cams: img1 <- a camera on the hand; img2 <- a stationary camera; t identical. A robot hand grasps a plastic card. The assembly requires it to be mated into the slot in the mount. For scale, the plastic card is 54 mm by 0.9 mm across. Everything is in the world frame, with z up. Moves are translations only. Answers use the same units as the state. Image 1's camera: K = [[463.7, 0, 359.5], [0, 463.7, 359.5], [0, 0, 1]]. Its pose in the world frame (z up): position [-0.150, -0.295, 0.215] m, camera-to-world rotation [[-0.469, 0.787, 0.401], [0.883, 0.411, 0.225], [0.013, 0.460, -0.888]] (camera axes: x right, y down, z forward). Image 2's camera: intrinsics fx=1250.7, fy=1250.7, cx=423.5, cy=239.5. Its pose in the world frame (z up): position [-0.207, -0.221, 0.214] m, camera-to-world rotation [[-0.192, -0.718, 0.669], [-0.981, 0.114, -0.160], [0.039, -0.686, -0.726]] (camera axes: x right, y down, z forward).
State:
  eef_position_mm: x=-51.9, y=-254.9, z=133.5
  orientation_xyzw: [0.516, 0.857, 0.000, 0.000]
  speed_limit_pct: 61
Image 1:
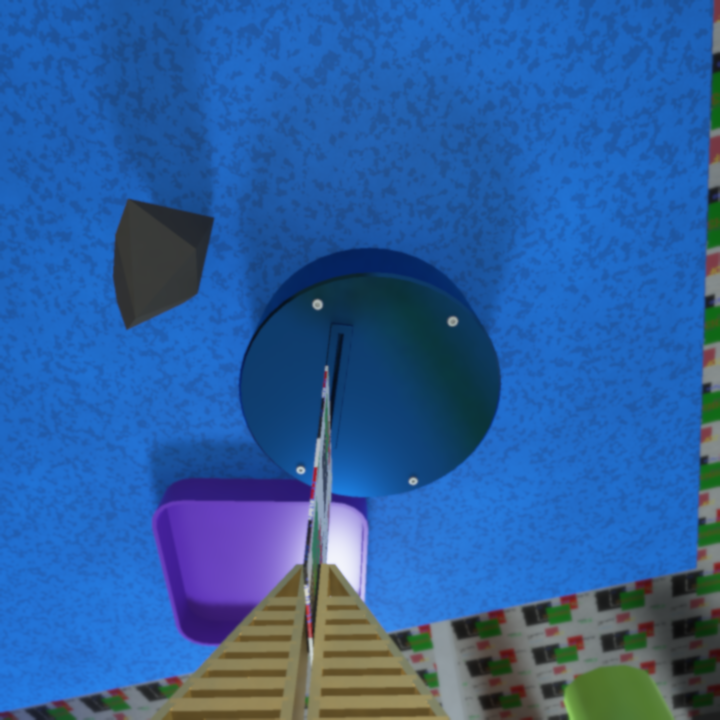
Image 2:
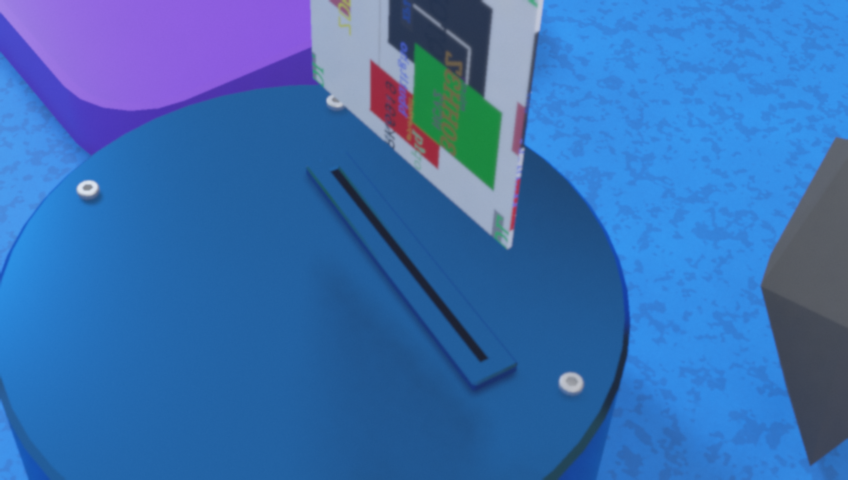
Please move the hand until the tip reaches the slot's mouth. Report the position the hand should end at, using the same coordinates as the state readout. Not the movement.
x=-54.0, y=-254.9, z=110.3

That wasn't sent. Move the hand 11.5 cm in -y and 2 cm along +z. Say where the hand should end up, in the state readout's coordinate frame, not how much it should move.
x=-51.9, y=-369.9, z=153.5
